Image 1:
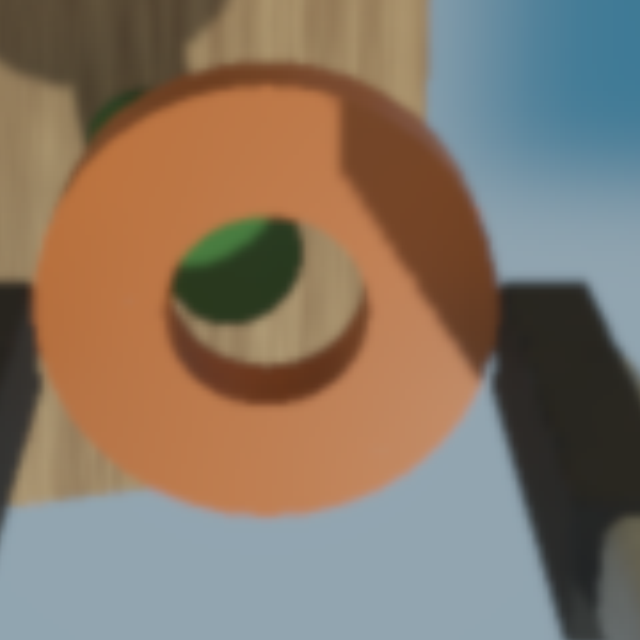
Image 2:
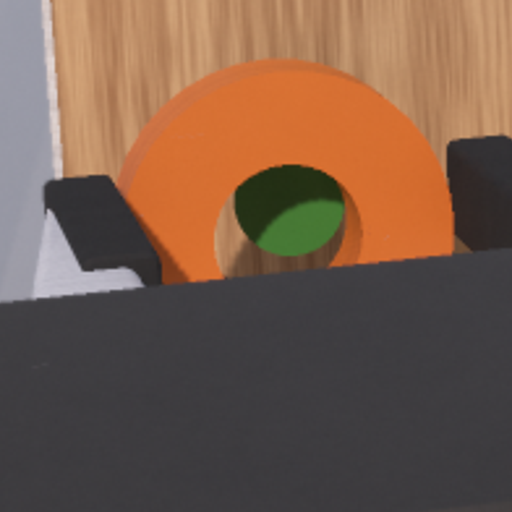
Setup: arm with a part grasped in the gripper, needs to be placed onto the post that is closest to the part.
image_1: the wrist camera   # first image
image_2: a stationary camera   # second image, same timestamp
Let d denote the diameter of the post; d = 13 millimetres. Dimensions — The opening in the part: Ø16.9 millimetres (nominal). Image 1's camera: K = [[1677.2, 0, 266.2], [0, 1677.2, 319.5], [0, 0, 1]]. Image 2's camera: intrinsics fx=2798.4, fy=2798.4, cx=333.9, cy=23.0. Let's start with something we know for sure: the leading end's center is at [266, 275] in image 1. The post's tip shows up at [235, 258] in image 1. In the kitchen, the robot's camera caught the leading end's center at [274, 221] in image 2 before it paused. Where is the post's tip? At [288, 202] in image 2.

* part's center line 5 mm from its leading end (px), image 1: [266, 296]
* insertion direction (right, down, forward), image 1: [-0.28, -0.35, 0.90]
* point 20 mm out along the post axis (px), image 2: [272, 250]
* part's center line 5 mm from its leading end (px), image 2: [282, 231]
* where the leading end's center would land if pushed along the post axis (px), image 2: [279, 207]
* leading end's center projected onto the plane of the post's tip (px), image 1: [247, 252]

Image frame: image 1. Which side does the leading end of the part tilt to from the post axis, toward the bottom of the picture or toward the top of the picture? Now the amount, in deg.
2 deg up

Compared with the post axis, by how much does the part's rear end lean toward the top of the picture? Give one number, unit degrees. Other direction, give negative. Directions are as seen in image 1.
-2

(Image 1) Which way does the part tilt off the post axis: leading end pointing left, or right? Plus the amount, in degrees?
16 deg right

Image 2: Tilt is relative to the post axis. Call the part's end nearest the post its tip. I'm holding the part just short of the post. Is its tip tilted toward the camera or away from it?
Away from the camera.

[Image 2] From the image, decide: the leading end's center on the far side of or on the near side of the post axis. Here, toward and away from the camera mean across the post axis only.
far side

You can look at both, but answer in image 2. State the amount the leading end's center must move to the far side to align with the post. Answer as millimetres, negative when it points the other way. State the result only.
-0.9
